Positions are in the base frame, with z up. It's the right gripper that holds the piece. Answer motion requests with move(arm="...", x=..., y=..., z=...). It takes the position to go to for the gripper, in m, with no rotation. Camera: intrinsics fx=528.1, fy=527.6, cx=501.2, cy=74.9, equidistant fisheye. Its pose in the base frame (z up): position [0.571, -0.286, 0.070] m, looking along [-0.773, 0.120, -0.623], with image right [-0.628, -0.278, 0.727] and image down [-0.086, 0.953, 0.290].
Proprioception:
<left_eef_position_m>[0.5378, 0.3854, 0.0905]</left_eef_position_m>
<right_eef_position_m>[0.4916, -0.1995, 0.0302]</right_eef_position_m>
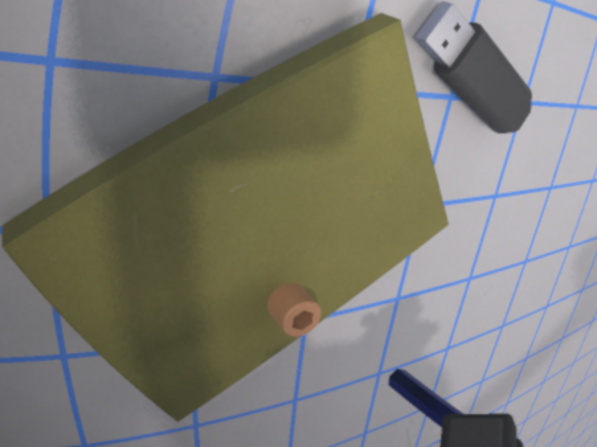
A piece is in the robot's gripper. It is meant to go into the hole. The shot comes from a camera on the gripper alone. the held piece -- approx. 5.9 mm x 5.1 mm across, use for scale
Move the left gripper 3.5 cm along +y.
move(arm="left", x=0.5378, y=0.4204, z=0.0905)
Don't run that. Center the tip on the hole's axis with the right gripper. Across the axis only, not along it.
move(arm="right", x=0.5103, y=-0.2111, z=0.0302)
